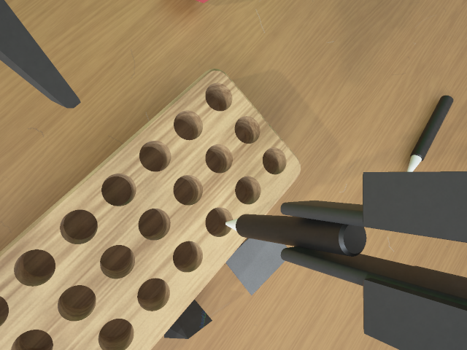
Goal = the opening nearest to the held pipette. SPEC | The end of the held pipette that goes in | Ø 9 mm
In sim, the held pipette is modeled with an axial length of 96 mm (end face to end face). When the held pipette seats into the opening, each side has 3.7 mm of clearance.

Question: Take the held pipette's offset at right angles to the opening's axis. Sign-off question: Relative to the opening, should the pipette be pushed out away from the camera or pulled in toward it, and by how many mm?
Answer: In toward the camera, 3.9 mm
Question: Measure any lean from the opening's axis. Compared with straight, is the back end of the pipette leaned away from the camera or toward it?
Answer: Away from the camera
